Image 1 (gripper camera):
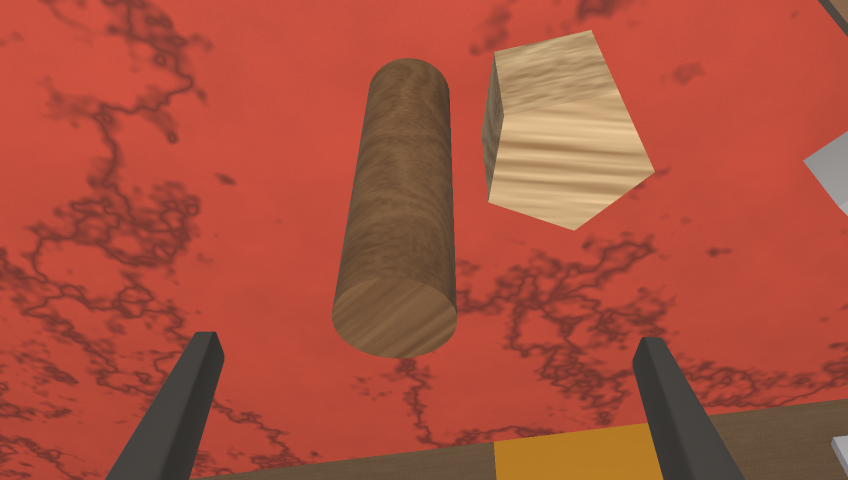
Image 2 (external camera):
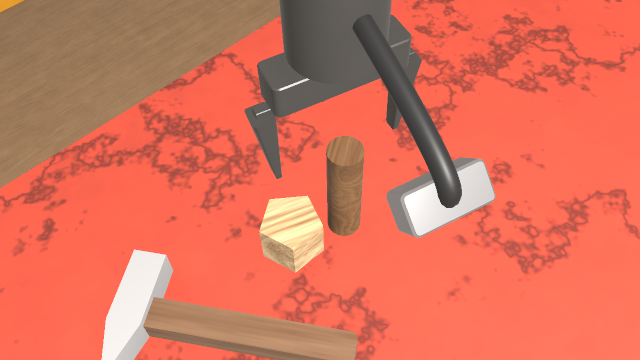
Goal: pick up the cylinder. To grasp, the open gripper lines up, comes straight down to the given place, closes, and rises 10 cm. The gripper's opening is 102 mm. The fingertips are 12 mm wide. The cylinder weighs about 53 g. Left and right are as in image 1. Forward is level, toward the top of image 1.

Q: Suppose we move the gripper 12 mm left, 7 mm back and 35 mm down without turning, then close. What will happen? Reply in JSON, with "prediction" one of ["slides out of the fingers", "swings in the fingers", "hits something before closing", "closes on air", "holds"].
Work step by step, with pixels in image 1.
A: Open fingertips: (218, 260) and (562, 264)
Their height above the table: 84 mm
Way in: clear.
The fingers overlap it by 28 mm from their tips.
Width at the pads: 31 mm
Once gripped, the pads press on it about 5° from head-on.
Weight: about 53 g
Center of mass: (403, 184), 8 mm horizontally from the middle of where it's gripped
The pads can hold that.
Answer: {"prediction": "holds"}

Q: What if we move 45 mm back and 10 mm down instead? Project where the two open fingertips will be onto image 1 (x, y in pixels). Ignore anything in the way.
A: (262, 405) and (593, 409)

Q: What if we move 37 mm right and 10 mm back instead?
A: (374, 370) and (773, 375)

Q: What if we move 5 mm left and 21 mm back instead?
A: (218, 392) and (597, 397)

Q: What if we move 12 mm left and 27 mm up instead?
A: (131, 446) and (611, 453)
